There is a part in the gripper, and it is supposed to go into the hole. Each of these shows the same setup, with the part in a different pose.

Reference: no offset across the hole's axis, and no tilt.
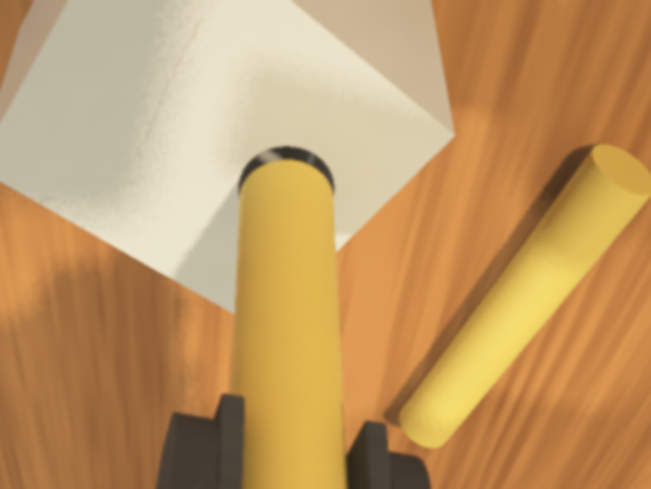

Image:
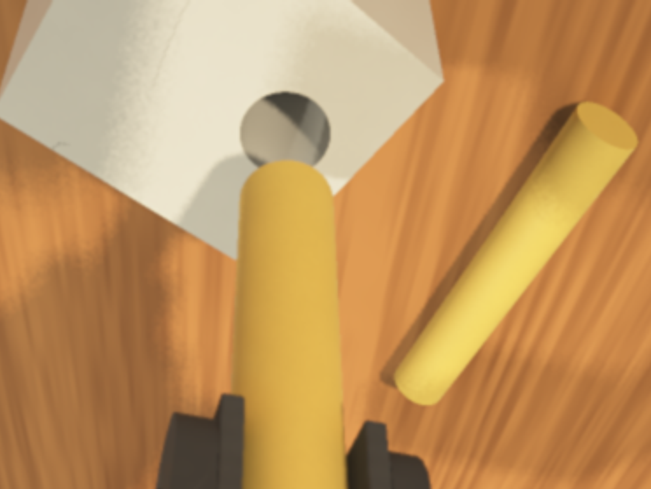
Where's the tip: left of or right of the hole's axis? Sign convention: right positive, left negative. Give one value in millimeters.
0.1
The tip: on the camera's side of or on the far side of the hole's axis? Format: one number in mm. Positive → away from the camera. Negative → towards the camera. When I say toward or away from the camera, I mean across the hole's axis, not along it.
-0.1
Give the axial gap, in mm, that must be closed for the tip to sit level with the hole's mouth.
14.1 mm
